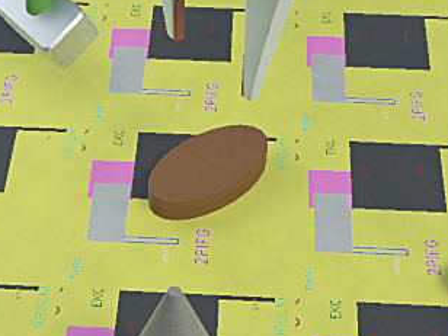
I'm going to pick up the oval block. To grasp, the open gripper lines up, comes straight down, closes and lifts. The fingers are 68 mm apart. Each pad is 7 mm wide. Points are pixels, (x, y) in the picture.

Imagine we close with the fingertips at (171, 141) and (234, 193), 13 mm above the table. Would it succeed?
Yes.
